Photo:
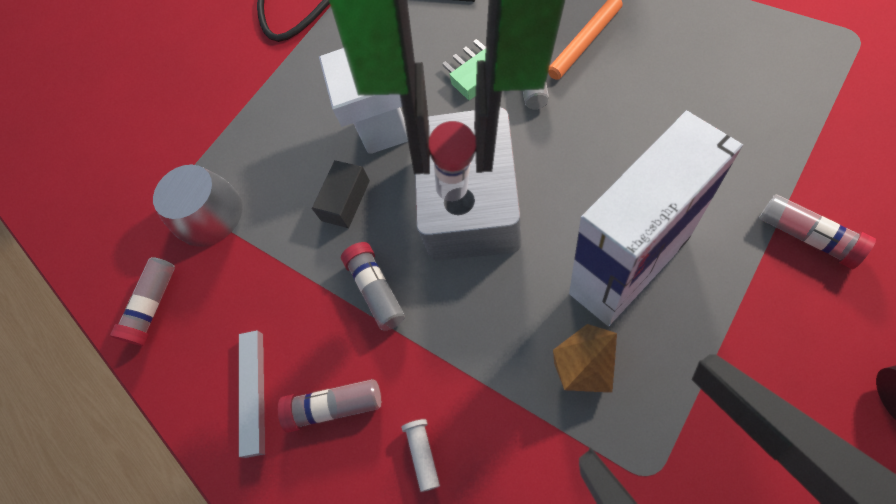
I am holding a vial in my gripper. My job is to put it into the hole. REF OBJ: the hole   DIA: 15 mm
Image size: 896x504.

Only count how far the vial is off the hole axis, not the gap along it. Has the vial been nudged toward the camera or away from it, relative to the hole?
Toward it
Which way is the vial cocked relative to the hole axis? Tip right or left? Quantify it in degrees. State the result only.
6° left
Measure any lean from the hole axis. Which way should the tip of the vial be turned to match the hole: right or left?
Right
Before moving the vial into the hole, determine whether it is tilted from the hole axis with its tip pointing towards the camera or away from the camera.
away
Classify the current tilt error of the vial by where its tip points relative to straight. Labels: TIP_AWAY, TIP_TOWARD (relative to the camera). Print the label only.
TIP_AWAY
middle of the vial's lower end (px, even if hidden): [451, 186]
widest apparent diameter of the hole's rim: 31 px
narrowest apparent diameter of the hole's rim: 27 px
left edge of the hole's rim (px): [444, 205]
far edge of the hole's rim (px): [455, 188]
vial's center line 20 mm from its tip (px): [451, 169]
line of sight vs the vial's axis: 20°
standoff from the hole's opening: 28.7 mm
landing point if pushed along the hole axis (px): [459, 217]
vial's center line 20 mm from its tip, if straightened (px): [444, 160]
